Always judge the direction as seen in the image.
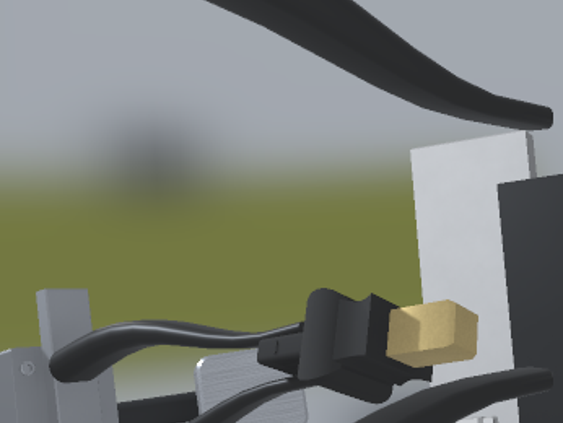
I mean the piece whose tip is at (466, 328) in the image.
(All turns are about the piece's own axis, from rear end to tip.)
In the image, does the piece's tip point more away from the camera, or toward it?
Toward
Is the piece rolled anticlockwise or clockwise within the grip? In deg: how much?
18 degrees clockwise
